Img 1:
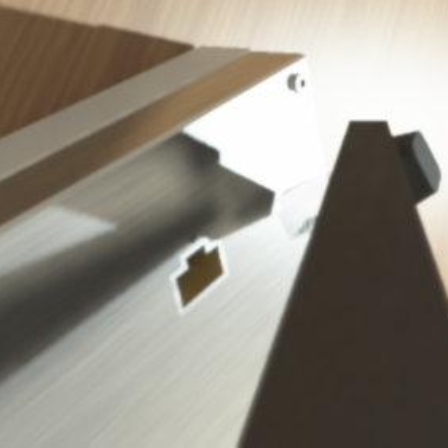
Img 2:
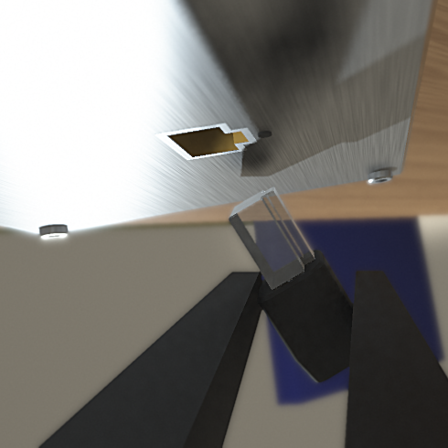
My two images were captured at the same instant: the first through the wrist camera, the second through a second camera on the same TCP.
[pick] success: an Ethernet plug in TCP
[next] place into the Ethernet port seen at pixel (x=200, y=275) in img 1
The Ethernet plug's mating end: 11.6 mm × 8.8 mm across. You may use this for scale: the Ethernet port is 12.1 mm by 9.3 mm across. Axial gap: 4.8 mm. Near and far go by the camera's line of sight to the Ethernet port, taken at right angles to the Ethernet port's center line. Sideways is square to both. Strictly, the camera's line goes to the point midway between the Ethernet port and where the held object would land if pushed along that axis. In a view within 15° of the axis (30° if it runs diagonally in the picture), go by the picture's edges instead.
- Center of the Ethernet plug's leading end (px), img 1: [291, 215]
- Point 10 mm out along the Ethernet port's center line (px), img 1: [238, 286]
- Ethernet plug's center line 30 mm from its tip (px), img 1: [409, 167]
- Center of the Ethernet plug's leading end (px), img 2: [246, 203]
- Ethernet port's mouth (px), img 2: [205, 142]
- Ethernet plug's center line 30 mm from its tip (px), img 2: [329, 337]
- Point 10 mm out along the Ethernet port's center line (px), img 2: [213, 210]
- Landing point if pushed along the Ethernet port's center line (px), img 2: [243, 177]
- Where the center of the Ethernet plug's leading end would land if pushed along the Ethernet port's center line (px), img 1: [274, 212]
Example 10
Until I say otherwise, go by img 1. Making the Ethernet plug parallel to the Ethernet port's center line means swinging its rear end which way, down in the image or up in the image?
Down
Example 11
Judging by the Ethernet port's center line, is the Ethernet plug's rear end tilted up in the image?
Yes
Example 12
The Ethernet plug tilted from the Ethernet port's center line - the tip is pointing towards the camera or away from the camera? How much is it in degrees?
Towards, 3 deg
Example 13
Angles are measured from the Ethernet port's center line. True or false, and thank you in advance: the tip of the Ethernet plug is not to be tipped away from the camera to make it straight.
False
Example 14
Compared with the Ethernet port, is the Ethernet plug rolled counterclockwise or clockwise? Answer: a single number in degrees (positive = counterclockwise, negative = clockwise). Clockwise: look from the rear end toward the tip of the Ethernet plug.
-1
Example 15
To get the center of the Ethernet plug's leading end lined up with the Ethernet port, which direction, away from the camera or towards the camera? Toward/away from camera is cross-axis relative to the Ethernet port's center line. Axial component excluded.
Towards
